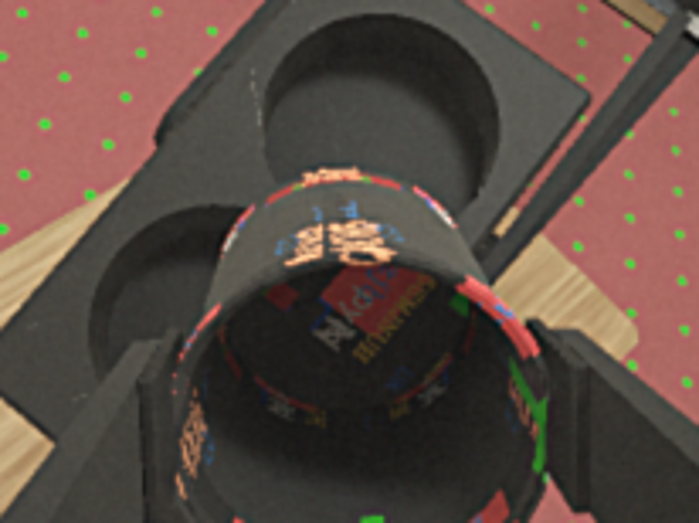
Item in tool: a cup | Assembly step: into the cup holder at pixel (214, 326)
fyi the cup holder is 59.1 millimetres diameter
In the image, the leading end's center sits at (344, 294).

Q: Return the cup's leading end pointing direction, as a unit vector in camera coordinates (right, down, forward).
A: [-0.01, -0.28, 0.96]

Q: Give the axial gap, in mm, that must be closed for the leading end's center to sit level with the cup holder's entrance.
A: Unclear from nearly end-on: about 26 to 52 mm. A side view would settle it.

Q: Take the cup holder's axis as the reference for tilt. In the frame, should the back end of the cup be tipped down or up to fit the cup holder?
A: up

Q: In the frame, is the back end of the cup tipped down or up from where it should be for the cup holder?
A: down

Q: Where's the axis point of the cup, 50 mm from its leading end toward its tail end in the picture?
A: (356, 401)

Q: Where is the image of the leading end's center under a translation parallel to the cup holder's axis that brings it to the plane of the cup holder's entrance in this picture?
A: (339, 316)

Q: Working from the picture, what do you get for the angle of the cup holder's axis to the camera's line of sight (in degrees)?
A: 10°

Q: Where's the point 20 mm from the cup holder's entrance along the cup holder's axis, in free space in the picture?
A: (207, 312)

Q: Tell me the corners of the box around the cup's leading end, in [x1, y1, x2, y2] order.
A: [215, 168, 473, 411]

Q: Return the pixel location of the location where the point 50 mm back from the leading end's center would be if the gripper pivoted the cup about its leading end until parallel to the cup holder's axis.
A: (356, 239)

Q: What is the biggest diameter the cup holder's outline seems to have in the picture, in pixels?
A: 255 px

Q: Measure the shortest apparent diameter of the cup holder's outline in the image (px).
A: 248 px
